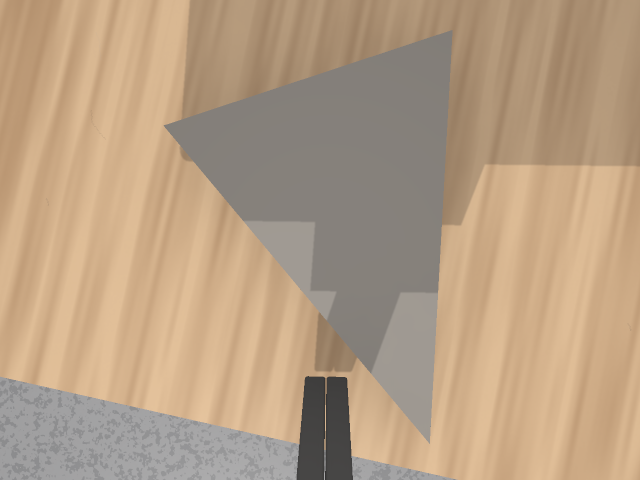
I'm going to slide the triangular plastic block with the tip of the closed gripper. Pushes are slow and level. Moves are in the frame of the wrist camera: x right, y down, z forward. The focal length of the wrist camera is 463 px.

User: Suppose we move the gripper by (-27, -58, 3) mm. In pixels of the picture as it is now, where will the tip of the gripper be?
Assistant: (213, 151)

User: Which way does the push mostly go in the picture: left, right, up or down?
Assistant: up

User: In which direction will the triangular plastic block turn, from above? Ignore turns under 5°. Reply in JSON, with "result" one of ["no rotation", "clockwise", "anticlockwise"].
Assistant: {"result": "clockwise"}
